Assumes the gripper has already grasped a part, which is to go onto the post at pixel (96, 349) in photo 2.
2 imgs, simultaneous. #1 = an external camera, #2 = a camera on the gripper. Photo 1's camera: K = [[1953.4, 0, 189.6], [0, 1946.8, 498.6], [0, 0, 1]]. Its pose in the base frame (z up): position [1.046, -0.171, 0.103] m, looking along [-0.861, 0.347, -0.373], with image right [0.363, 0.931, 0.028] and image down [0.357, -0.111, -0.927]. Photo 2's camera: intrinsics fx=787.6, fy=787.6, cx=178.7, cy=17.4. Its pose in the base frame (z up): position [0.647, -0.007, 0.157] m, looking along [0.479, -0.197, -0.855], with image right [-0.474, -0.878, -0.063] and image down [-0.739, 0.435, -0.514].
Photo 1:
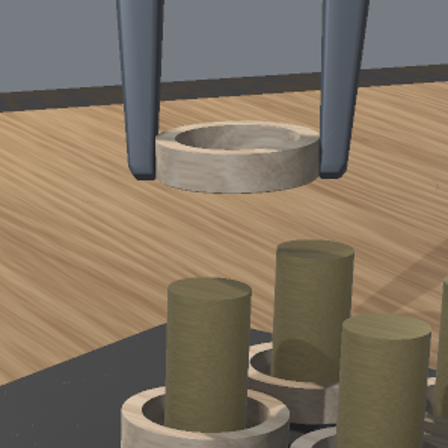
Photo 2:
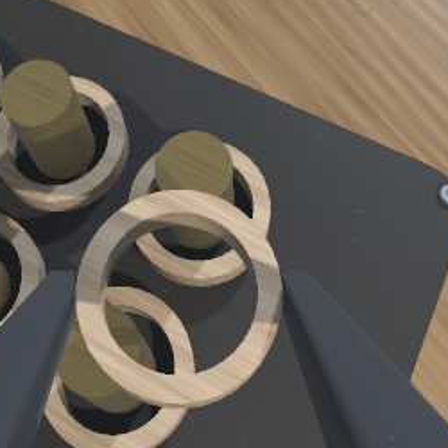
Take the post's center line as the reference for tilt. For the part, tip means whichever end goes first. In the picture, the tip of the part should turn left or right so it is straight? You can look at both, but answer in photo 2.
right

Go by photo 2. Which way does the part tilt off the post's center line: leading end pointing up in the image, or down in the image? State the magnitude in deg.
0°

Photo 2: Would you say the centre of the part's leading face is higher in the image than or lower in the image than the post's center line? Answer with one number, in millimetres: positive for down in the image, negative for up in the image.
-5.5
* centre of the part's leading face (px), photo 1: [238, 175]
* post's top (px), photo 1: [315, 249]
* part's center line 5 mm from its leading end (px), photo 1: [237, 151]
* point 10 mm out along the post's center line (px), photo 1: [318, 203]
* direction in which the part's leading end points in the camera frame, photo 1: [0.02, 0.93, 0.37]
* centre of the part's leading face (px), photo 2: [179, 299]
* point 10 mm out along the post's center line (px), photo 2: [88, 340]
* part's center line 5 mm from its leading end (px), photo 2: [179, 293]
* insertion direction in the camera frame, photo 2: [0.06, 0.51, 0.86]
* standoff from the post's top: 16.1 mm
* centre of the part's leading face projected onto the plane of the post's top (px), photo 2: [184, 317]
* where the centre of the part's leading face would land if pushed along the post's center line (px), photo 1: [235, 251]

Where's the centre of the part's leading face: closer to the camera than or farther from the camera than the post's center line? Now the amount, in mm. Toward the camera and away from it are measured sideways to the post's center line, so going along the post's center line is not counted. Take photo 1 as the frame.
4.3 mm closer

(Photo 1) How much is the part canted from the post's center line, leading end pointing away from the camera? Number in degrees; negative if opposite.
0

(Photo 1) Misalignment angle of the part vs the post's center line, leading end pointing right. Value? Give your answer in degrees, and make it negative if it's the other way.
3
